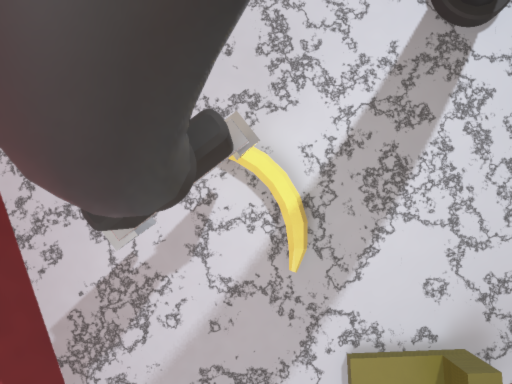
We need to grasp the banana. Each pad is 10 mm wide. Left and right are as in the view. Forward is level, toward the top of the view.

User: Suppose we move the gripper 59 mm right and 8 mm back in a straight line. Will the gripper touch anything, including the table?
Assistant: No.
